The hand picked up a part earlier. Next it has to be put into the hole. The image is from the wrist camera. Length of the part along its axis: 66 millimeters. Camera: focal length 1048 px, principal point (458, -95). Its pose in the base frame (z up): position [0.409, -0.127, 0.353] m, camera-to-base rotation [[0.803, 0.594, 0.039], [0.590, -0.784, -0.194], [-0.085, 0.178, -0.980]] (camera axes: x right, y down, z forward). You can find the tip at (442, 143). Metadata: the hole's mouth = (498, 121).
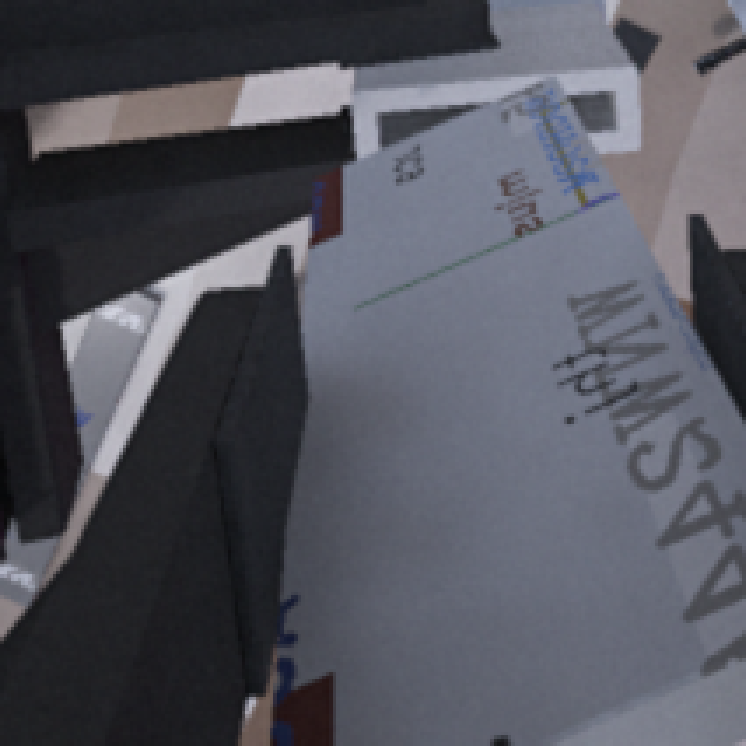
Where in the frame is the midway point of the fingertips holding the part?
(497, 327)

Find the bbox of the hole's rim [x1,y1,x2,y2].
[375, 90, 618, 153]

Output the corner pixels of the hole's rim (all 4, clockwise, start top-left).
(375, 112), (616, 90), (618, 130), (379, 153)

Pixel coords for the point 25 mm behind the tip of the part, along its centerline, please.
(469, 271)

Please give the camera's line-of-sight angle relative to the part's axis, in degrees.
24 degrees

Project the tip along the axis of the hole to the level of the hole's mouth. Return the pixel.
(439, 103)

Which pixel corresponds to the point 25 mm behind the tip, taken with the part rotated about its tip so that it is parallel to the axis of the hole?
(454, 270)

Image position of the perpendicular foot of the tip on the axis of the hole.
(507, 163)

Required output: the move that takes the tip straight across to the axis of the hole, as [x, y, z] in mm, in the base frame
[6.9, 2.1, -1.0]

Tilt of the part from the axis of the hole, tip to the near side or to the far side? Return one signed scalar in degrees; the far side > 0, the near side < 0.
-1

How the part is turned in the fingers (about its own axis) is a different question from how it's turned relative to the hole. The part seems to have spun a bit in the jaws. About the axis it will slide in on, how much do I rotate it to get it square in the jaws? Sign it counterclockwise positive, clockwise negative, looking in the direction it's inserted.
-18°

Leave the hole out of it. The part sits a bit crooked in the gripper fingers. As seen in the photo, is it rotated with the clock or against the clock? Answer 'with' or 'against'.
against

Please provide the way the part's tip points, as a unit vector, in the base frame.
[-0.16, -0.10, -0.98]

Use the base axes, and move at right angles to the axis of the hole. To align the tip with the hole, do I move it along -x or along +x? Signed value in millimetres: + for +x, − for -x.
6.9

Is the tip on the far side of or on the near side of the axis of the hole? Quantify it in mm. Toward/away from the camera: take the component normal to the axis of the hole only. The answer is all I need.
Near side, 3.4 mm

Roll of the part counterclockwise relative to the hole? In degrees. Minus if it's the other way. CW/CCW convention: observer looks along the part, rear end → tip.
18

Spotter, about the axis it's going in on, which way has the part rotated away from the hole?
Counterclockwise

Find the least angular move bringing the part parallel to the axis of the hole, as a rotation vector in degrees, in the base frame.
[1, -2, 0]

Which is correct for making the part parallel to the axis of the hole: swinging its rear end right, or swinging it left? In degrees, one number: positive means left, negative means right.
3
